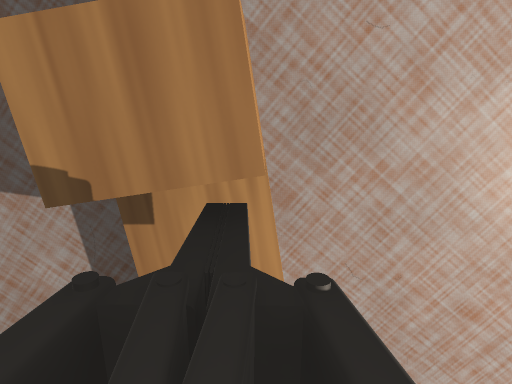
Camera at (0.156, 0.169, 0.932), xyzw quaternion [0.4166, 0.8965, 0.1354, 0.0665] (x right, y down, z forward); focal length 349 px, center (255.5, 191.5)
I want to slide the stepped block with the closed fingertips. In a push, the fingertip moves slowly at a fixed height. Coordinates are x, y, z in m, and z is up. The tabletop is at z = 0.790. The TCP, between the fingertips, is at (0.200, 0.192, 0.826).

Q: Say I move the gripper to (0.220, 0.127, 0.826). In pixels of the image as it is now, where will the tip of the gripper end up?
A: (19, 155)

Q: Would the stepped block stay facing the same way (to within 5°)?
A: No

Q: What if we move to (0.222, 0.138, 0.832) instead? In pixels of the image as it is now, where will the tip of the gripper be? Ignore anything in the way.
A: (39, 187)

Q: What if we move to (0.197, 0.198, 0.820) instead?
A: (246, 230)

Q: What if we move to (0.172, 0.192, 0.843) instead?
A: (287, 186)

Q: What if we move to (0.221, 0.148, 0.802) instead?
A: (108, 179)

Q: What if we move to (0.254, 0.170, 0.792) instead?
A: (119, 258)

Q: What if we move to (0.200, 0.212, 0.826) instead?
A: (271, 267)

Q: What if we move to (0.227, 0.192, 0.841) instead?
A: (167, 316)
